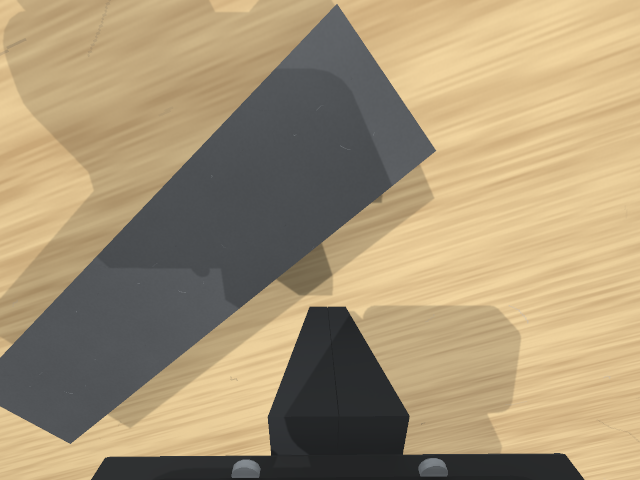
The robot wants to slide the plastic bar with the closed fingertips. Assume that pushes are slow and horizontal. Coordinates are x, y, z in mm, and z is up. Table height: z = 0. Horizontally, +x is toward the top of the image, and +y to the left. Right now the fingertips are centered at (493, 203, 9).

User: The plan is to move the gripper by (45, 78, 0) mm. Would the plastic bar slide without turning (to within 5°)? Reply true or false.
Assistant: false

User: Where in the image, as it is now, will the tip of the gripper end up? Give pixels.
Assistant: (95, 204)
